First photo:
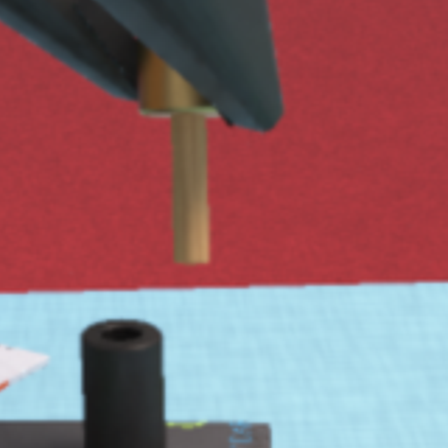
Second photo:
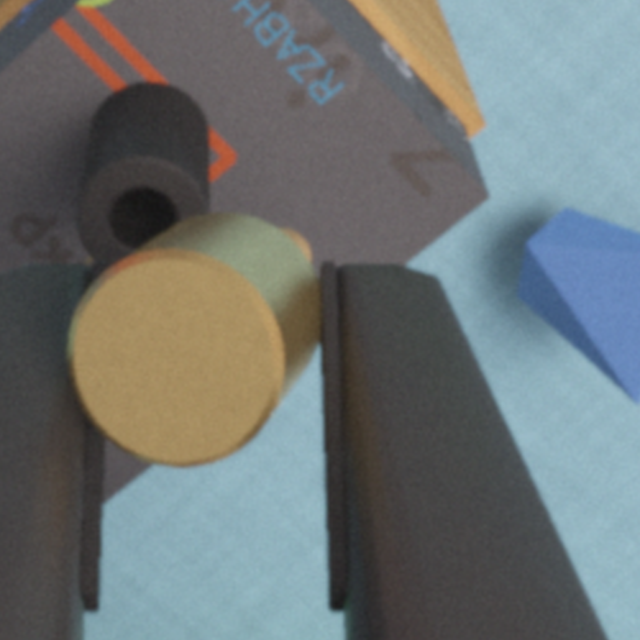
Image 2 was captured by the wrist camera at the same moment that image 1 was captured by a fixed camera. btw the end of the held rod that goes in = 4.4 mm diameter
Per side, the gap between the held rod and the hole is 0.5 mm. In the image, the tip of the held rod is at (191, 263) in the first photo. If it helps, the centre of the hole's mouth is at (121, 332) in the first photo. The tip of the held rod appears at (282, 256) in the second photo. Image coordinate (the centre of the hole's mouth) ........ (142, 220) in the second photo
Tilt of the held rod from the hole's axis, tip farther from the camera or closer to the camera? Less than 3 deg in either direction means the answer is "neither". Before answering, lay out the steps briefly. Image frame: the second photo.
Tip at (282, 256)
30 mm back along its center line: (184, 349)
If it were straight, that would be at (300, 478)
The difference has a component of 112.9 px closer to the camera
At about 15.29 px/mm, that's 112.9 / 15.29 = 7.4 mm
Its tail end leans asin(7.4 / 30) = 14° that way, so its tip points farther from the camera
Answer: farther

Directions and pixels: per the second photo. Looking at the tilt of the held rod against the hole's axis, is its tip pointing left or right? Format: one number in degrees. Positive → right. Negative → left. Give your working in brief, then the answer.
Tip at (282, 256)
30 mm back along its center line: (184, 349)
If it were straight, that would be at (300, 478)
The difference has a component of 116.8 px left
At about 17.39 px/mm, that's 116.8 / 17.39 = 6.7 mm
Its tail end leans asin(6.7 / 30) = 13° that way, so its tip points right
Answer: 13

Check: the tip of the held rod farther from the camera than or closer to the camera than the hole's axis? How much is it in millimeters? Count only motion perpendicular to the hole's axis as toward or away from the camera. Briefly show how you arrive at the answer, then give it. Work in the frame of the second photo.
The second photo: tip at (282, 256), hole at (142, 220)
The first photo: tip at (191, 263), hole at (121, 332)
Let g be the gap along the axis, d the offset away from the second photo's camera, and s the offset to the right in the second photo
s ≈ 10.7 mm
In the second photo it looks 1.7 mm out along the axis: 0.41 g + 0.91 d - 0.08 s = 1.7
In the first photo it looks 8.3 mm out along the axis: 0.93 g - 0.25 d - 0.26 s = 8.3
Solving: g = 11.3 mm, d = -2.3 mm
Answer: 2.3 mm closer
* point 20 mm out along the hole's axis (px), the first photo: (115, 183)
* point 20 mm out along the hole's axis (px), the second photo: (131, 338)
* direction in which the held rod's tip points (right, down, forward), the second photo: [0.22, -0.09, 0.97]
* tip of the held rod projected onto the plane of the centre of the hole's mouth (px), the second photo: (277, 195)
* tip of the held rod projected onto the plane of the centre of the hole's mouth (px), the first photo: (193, 349)

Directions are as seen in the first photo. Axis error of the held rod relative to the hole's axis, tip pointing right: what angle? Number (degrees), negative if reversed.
-1
